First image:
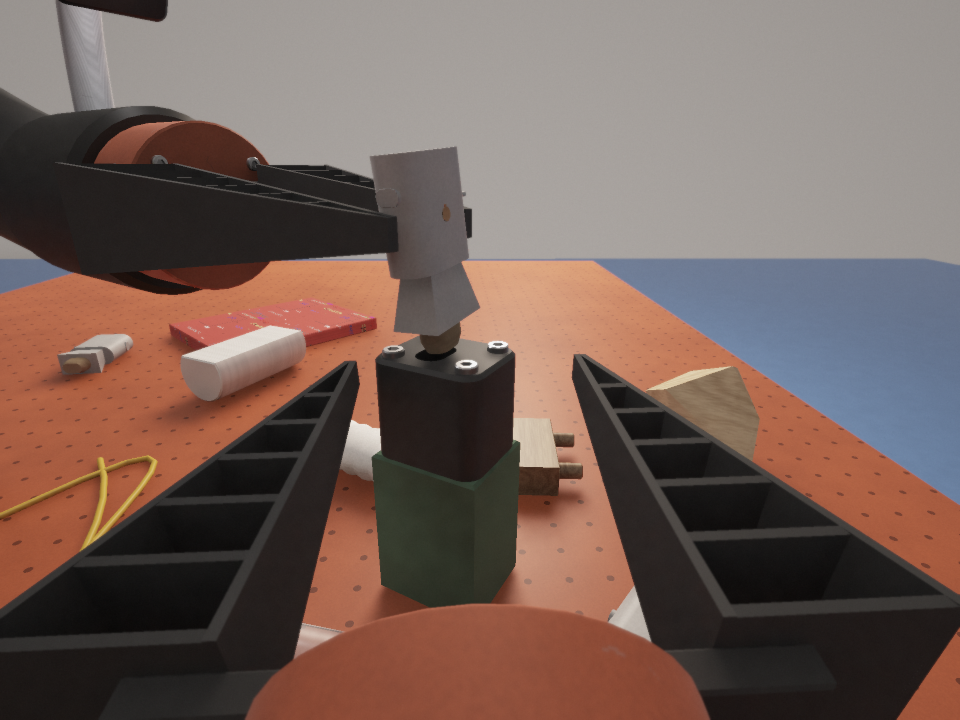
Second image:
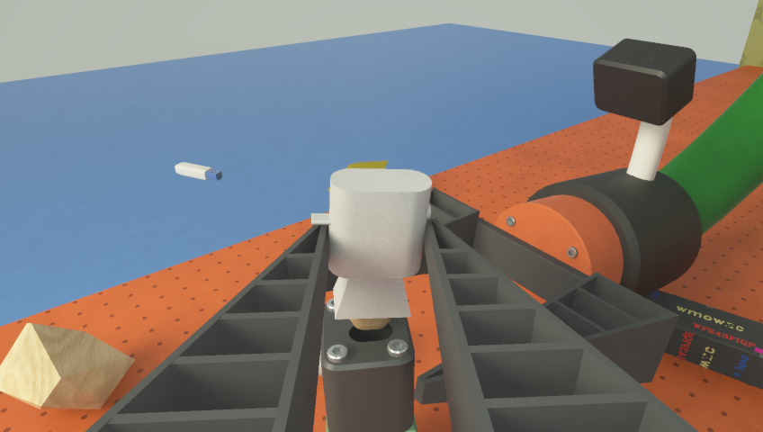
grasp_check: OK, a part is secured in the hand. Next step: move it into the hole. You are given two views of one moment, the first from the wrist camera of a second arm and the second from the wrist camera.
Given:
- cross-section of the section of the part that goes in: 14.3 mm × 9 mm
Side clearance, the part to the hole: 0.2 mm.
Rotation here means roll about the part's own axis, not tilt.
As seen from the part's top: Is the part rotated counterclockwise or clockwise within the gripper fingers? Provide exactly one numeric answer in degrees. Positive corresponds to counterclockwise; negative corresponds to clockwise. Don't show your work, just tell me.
5
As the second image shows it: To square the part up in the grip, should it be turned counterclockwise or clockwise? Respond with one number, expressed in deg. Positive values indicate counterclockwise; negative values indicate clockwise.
-5
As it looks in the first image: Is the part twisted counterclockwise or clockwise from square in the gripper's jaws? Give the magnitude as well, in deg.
5° counterclockwise
